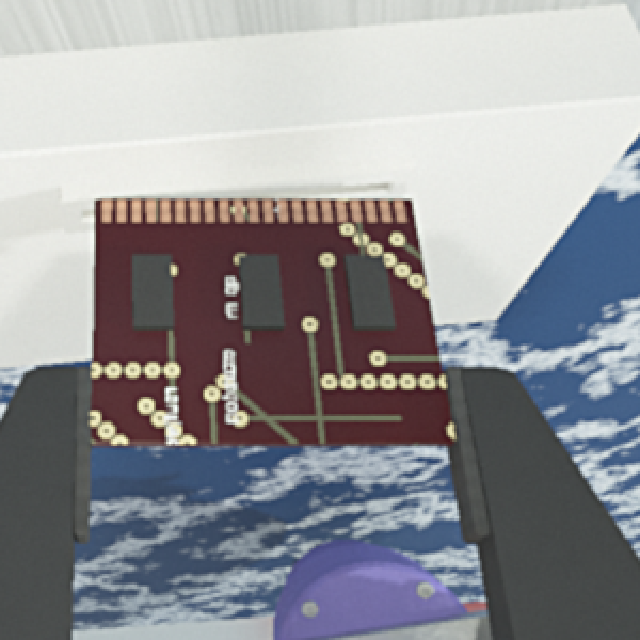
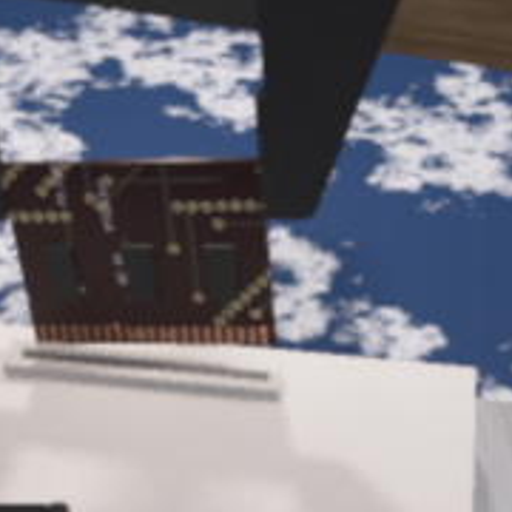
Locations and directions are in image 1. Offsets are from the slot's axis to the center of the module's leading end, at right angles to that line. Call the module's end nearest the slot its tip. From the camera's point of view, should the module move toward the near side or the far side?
Toward the far side.
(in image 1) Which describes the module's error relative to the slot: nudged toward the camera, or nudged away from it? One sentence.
It's nudged toward the camera.
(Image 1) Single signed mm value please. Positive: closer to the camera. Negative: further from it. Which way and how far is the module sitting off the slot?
3
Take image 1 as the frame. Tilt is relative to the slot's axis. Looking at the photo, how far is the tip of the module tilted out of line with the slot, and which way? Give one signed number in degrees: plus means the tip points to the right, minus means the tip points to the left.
6°
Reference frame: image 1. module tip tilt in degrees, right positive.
6
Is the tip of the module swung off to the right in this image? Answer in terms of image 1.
Yes.
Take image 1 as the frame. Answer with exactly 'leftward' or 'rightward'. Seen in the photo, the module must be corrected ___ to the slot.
leftward
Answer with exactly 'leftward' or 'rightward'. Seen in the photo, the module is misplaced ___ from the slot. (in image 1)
rightward
